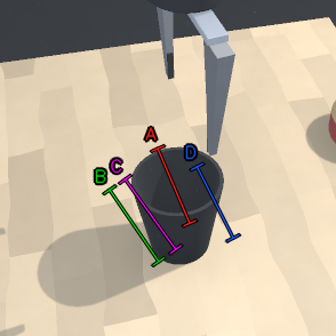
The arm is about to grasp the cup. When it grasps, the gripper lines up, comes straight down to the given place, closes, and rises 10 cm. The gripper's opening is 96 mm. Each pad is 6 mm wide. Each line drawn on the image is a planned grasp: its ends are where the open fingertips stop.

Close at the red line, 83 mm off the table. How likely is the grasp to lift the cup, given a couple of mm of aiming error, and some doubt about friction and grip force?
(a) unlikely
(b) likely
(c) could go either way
b
